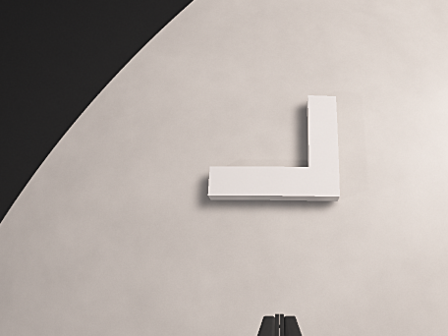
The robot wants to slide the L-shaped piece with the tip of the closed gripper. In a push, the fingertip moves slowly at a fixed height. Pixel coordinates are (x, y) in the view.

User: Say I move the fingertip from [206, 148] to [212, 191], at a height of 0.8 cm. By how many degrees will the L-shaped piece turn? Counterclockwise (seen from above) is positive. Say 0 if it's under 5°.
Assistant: 22
